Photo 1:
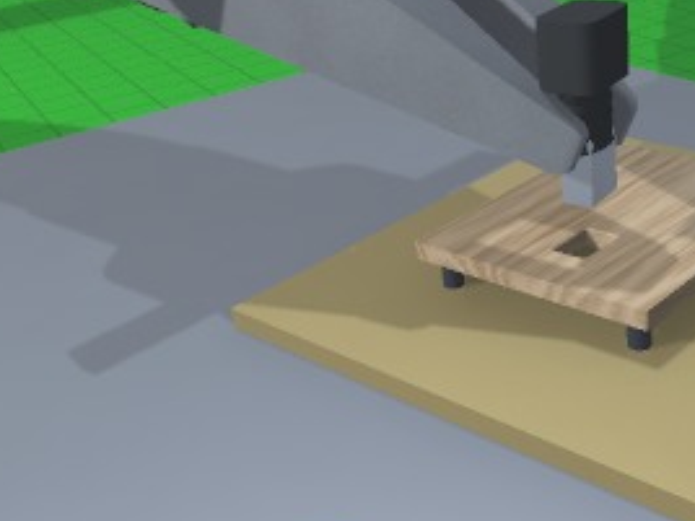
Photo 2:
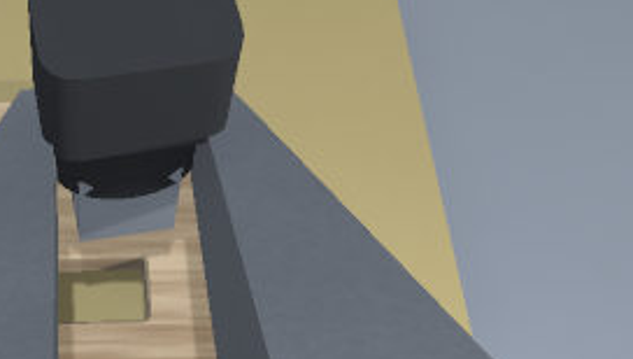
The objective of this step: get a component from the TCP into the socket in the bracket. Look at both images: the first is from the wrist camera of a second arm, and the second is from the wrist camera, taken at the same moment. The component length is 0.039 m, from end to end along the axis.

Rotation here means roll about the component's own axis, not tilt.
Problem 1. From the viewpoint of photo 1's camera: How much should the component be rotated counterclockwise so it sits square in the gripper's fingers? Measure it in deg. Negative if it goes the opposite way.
-8

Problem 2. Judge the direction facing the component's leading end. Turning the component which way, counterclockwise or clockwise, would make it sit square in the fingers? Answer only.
Counterclockwise

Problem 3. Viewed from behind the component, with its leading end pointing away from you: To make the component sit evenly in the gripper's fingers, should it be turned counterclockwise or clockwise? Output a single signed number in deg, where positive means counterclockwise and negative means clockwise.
-8

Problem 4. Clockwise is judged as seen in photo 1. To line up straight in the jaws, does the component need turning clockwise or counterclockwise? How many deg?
Clockwise, 8°
